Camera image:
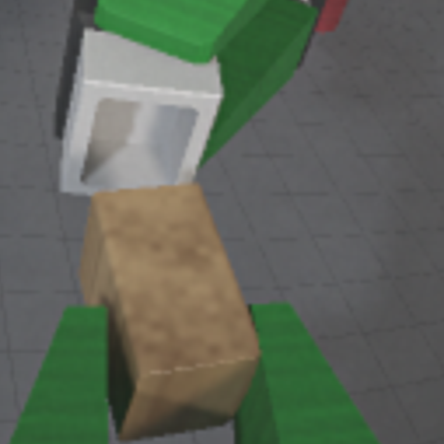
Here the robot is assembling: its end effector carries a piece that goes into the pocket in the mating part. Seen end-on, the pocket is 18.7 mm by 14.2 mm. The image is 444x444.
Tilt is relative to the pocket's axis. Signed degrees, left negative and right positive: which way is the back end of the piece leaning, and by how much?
+11°

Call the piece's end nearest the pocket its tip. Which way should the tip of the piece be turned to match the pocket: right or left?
Right

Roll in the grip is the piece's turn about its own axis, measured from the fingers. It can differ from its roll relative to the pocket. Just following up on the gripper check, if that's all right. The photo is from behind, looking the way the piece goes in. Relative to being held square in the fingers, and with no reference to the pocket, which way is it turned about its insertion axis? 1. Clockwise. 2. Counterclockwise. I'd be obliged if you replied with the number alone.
1

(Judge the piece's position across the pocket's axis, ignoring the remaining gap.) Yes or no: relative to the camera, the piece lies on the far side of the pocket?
No

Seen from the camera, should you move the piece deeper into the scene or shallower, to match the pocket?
Deeper
